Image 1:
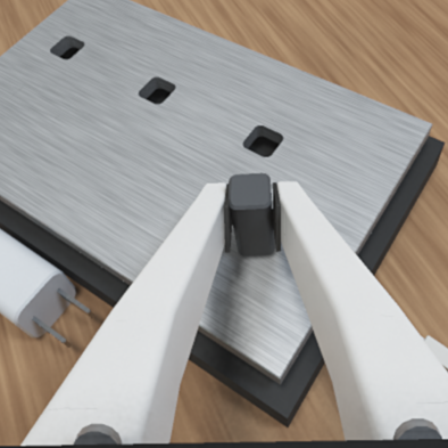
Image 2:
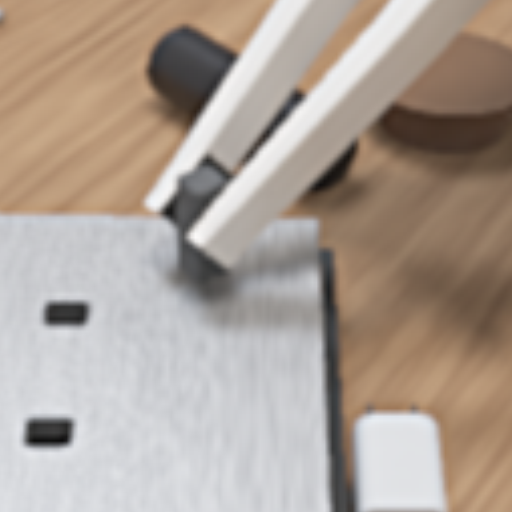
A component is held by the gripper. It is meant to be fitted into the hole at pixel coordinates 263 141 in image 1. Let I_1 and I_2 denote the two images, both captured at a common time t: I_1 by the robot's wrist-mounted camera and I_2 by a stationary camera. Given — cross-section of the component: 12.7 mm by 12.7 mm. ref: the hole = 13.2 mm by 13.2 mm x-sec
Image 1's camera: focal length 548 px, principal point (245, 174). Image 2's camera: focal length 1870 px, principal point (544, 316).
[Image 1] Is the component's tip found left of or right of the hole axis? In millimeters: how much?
Left, 6.1 mm
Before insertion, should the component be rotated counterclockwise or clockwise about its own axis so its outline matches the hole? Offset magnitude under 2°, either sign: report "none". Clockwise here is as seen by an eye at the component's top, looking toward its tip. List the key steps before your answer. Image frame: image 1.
Across its tip, its midline runs from (240, 240) to (272, 239)
Matched to the hole, that would run from (242, 232) to (269, 247)
So it's rolled about 34° counterclockwise
Answer: Clockwise
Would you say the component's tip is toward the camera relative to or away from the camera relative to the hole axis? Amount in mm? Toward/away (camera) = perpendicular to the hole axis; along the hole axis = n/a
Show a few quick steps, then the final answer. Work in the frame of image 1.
Image 1: tip at (256, 240), hole at (263, 141)
Image 2: tip at (203, 269), hole at (66, 313)
Let g be the gap along the axis, d the offset away from image 1's camera, and s the offset to the right in image 1
s ≈ -6.1 mm
In image 1 it looks -33.8 mm out along the axis: 0.61 g + 0.79 d + 0.02 s = -33.8
In image 2 it looks 11.0 mm out along the axis: 0.82 g - 0.29 d + 0.49 s = 11.0
Solving: g = 1.6 mm, d = -43.8 mm
Answer: Toward, 43.8 mm
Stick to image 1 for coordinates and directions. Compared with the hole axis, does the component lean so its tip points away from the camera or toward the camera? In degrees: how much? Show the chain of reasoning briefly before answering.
Tip at (256, 240)
30 mm back along its center line: (250, 192)
If it were straight, that would be at (250, 193)
The difference has a component of 1.2 px away from the camera
At about 2.81 px/mm, that's 1.2 / 2.81 = 0.4 mm
Its top leans asin(0.4 / 30) = 1° that way, so its tip points toward the camera
Answer: Toward, 1°
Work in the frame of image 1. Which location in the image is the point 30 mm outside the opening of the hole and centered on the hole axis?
(259, 88)
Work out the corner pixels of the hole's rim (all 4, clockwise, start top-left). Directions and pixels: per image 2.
(44, 300), (91, 300), (88, 327), (40, 326)
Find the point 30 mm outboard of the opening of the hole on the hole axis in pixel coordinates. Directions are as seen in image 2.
(61, 224)
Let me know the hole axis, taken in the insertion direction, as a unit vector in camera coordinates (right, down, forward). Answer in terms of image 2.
[-0.10, 0.82, 0.57]
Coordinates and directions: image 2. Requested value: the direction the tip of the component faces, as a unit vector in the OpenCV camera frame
[-0.09, 0.81, 0.58]
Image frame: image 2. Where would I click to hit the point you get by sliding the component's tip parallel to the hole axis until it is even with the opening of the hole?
(203, 272)
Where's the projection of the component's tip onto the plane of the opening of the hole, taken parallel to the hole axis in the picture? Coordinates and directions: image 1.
(256, 241)
